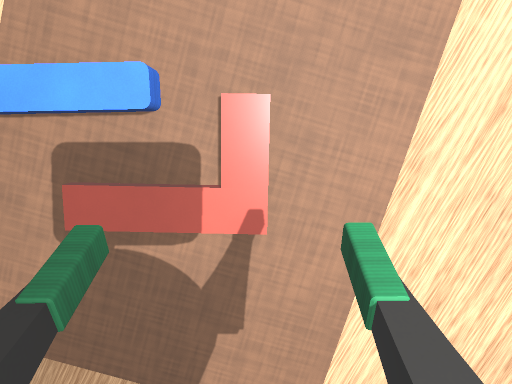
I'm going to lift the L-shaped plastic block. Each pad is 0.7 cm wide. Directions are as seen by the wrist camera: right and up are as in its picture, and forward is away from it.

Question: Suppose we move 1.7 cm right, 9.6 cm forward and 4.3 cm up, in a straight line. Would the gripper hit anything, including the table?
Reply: No
